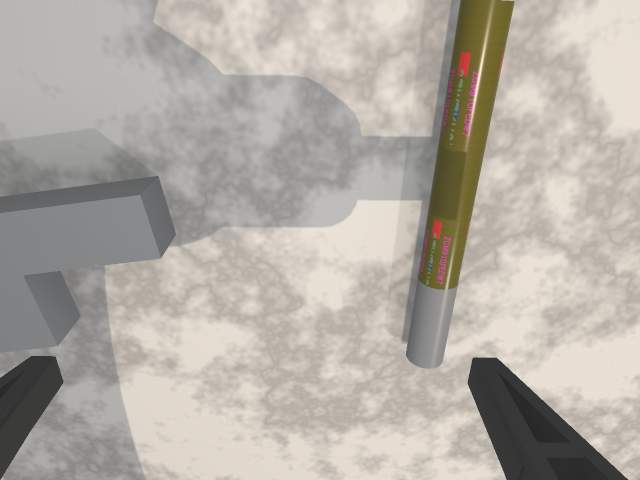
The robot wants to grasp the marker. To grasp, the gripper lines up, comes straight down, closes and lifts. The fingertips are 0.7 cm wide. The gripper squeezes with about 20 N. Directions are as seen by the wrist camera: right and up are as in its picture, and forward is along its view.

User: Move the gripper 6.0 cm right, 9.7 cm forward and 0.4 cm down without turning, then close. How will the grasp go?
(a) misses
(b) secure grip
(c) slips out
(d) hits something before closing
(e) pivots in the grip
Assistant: b

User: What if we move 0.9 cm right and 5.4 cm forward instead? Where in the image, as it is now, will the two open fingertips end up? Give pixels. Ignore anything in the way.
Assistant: (181, 323) and (444, 324)

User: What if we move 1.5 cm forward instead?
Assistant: (95, 351) and (449, 352)

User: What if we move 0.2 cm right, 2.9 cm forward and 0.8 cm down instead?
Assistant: (128, 370) and (444, 371)

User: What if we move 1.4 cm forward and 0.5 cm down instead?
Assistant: (92, 375) and (451, 376)
